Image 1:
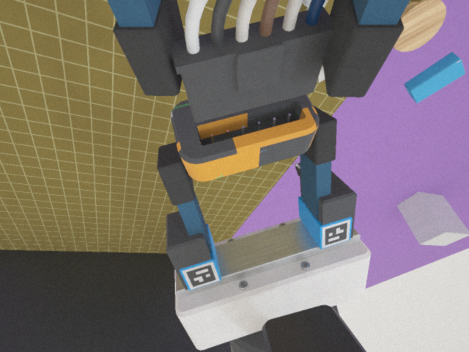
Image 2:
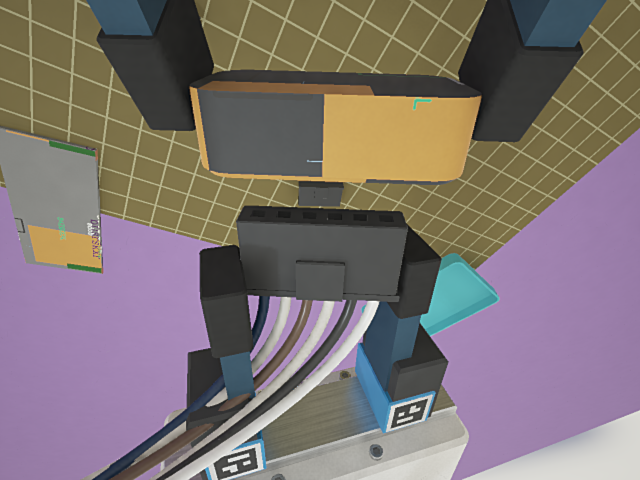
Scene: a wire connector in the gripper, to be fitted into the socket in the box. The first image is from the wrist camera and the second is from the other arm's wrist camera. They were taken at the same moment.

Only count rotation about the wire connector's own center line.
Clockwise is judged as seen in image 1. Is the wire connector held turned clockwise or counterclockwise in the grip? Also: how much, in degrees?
19° counterclockwise

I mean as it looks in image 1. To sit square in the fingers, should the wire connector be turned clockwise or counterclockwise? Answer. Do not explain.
clockwise

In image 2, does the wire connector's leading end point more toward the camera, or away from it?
toward

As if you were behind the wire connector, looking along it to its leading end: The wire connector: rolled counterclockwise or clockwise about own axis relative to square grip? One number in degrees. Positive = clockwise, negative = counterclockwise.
-19

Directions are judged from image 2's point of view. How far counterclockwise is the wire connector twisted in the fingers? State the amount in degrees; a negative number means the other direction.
-19
